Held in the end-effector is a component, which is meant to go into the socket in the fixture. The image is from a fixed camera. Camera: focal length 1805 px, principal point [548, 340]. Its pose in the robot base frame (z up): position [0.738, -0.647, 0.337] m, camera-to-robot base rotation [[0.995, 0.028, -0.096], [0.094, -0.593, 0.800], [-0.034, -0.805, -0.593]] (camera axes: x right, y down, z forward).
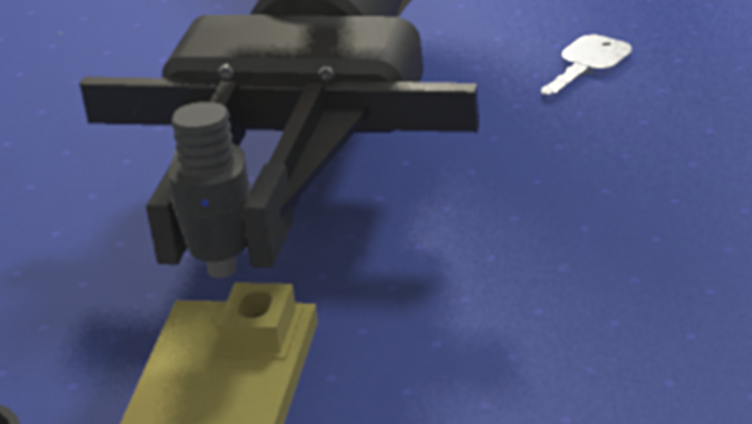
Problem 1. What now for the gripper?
Swing the component's top 6° nearer to the camera, pivoting on its bottom. Turn it 10° clockwise, as seen from its top. Shift the component 7.9 mm to the right and 1.7 mm further from the camera. Then guide it straight in.
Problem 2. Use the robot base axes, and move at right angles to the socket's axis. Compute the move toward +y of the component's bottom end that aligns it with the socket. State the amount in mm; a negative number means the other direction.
4.2
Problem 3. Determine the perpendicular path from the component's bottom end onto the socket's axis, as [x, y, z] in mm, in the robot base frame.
[6.9, 4.2, 0.0]
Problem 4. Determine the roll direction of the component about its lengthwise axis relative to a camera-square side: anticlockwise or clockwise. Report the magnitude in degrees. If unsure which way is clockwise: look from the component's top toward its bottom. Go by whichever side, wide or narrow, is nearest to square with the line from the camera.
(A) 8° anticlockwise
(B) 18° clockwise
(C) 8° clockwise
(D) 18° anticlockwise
C
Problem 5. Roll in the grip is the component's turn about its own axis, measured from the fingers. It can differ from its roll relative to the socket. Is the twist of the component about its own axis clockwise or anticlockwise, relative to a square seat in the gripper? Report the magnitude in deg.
12° anticlockwise
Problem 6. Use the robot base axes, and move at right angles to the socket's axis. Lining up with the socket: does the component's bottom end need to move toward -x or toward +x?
+x
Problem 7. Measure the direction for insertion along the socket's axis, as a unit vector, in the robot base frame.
[0.00, 0.00, -1.00]
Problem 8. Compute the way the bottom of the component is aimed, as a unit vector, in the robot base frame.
[0.02, -0.10, -0.99]
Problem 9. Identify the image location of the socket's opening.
[255, 304]
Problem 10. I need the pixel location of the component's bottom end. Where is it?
[222, 267]
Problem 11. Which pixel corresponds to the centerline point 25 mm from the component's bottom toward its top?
[211, 193]
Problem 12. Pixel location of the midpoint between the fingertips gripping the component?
[209, 237]
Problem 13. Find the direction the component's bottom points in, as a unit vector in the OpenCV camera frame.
[0.04, 0.86, 0.51]
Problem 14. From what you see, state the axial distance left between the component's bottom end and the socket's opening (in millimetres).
16.3
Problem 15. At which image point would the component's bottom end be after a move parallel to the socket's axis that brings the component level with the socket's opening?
[230, 311]
